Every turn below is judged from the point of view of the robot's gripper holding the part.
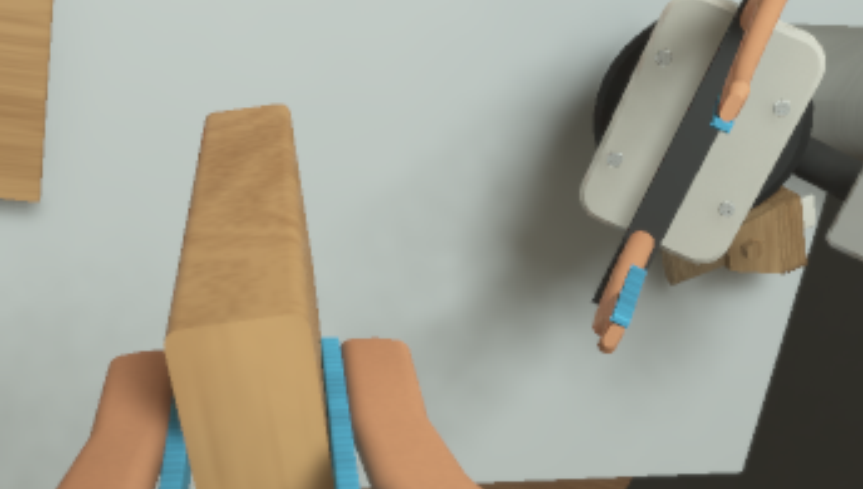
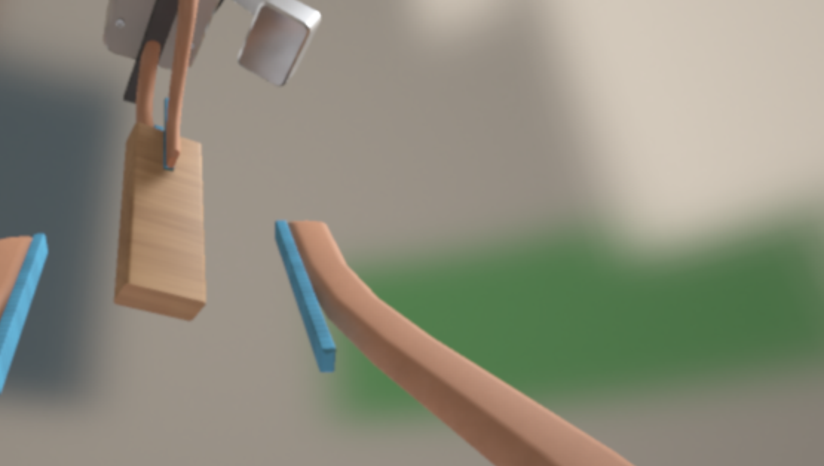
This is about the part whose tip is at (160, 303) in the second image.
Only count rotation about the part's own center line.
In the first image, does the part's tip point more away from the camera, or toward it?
Away
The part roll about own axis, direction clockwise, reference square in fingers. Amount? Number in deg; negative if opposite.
-5
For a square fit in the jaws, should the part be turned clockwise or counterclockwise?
Clockwise
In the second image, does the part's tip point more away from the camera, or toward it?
Toward
